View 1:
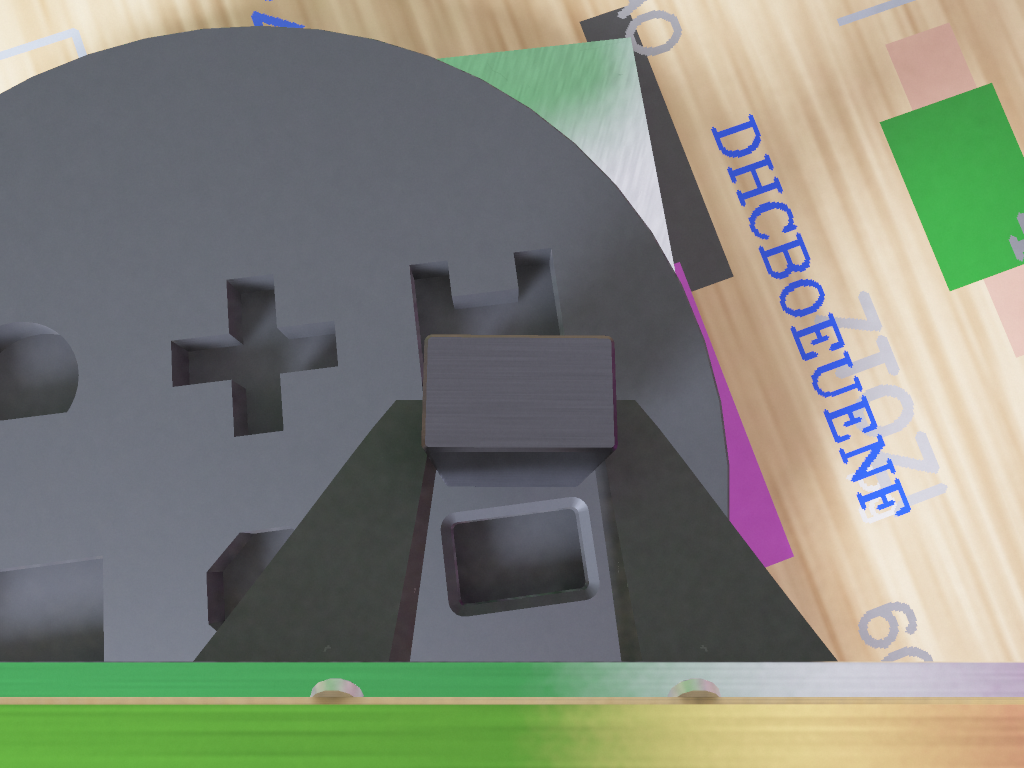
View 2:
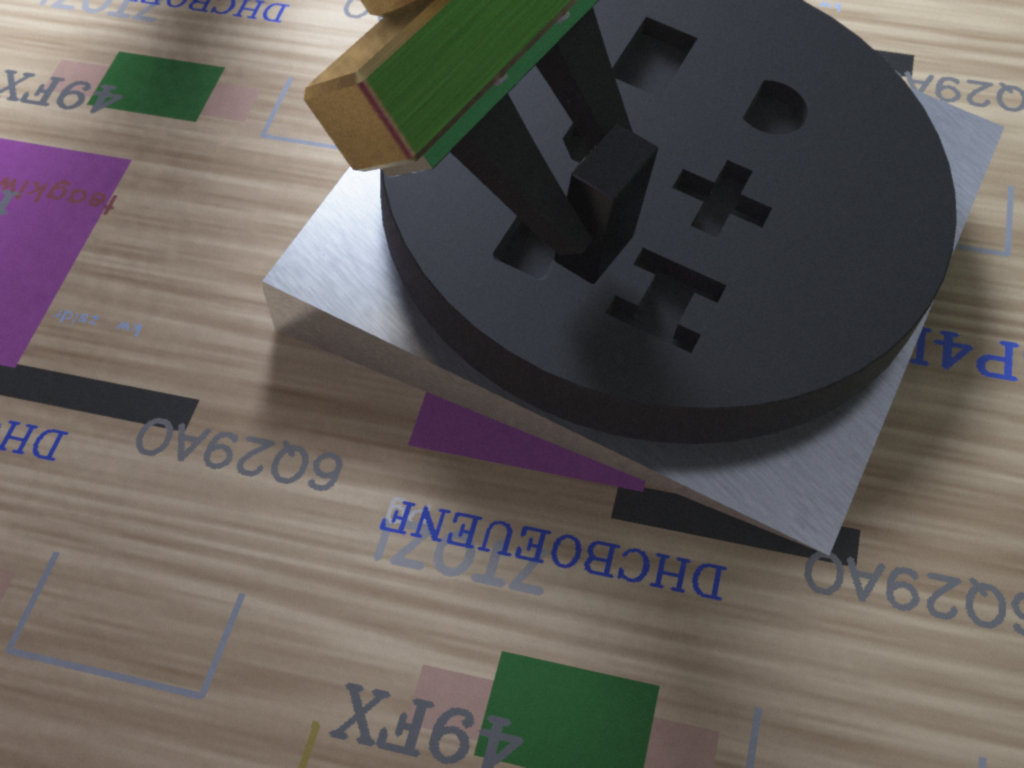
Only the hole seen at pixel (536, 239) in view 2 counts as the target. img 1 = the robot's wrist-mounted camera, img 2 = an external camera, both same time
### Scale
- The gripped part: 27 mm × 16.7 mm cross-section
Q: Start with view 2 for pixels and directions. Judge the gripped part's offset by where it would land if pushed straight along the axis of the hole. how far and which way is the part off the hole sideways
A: 20 mm right
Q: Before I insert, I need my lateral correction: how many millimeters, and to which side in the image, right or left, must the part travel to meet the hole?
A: 20 mm, left
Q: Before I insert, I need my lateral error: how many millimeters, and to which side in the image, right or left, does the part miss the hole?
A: 20 mm, right
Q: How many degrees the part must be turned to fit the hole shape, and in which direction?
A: 8° counterclockwise
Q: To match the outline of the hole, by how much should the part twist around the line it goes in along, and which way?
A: Anticlockwise, 8°.
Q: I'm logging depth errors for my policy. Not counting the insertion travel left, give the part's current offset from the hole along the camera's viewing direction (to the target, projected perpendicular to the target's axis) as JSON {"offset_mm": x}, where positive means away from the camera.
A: {"offset_mm": -7}
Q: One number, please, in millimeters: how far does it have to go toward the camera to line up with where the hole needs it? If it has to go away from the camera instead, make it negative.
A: -7 mm
